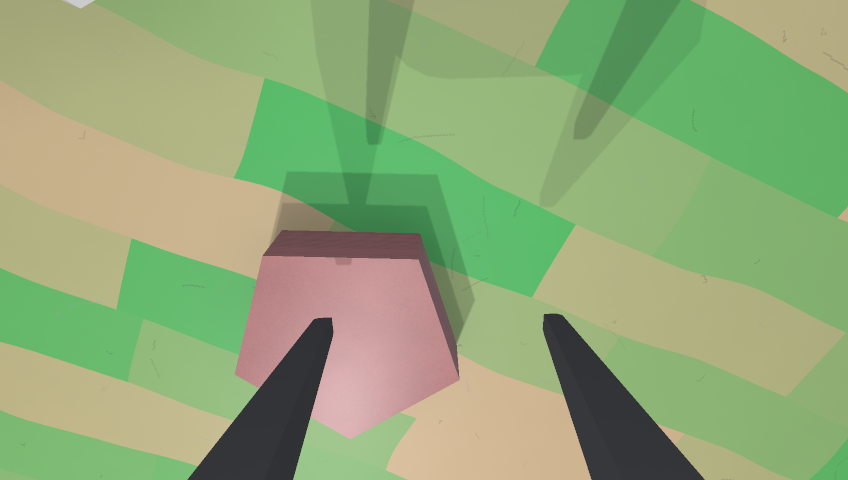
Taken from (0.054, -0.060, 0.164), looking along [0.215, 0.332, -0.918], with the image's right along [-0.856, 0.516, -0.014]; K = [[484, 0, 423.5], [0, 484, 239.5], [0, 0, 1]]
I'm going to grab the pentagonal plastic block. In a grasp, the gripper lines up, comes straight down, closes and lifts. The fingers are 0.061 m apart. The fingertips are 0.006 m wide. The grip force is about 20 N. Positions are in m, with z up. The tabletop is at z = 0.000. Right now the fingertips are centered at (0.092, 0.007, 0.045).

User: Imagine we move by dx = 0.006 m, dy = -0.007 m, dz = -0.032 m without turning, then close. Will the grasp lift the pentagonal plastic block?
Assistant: No

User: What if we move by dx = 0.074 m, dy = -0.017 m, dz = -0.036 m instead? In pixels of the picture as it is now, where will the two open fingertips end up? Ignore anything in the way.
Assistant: (164, 322) and (324, 319)

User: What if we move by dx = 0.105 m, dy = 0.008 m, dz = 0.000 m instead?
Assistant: (97, 474) and (273, 472)

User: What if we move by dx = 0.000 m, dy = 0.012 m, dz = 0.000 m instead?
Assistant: (355, 353) and (560, 350)

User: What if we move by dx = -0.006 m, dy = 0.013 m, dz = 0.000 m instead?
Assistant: (376, 348) and (582, 345)

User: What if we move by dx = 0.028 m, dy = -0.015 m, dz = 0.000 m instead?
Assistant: (224, 328) and (432, 324)
